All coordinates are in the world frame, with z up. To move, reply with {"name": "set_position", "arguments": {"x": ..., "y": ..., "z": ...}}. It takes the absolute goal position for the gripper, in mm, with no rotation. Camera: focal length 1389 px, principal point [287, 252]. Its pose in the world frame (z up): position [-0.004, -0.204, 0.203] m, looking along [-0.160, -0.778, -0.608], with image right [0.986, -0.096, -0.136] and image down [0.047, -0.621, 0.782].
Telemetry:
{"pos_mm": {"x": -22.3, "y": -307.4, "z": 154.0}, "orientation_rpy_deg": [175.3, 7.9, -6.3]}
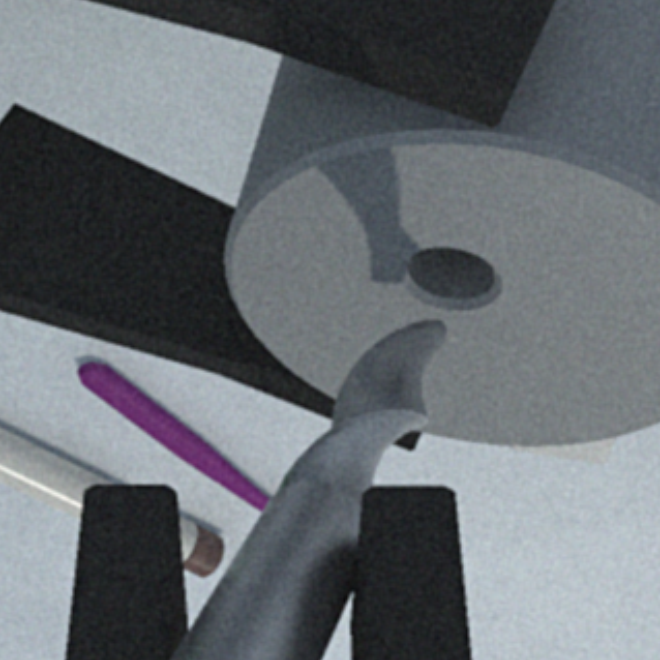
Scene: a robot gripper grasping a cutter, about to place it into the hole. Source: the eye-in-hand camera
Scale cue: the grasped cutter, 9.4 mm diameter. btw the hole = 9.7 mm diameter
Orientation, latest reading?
[175.3, 7.9, -6.3]
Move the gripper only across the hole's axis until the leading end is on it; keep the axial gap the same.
{"name": "set_position", "arguments": {"x": -19.2, "y": -302.6, "z": 154.3}}
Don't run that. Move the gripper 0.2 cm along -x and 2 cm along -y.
{"name": "set_position", "arguments": {"x": -24.3, "y": -327.4, "z": 154.0}}
